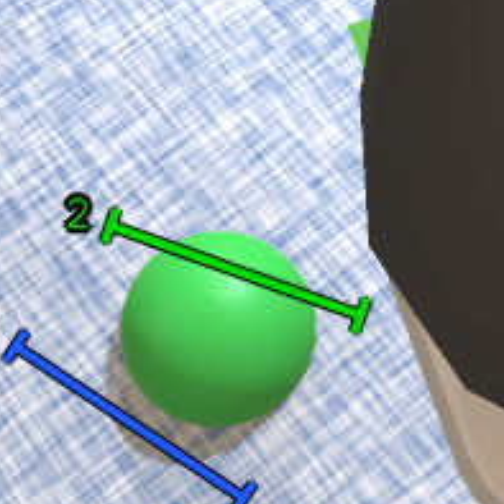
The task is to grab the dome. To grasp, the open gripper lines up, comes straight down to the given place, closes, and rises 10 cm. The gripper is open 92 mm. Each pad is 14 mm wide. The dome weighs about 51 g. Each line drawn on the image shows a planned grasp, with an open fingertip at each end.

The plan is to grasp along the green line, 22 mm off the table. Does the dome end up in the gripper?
No.
